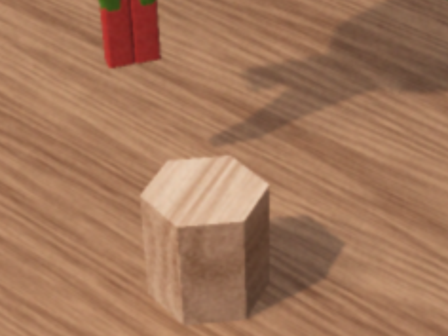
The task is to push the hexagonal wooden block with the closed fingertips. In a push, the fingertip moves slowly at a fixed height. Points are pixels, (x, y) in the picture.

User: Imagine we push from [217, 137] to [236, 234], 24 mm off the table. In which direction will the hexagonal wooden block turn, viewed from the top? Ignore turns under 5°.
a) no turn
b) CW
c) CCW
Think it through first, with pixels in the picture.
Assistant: In the picture, it goes mostly down.
The center of mass is at [207, 240]. Projected to the push's height, it's at [206, 233].
The push's line passes right of the center of mass.
Pushing down, right of the center of mass, turns it clockwise.
Answer: b
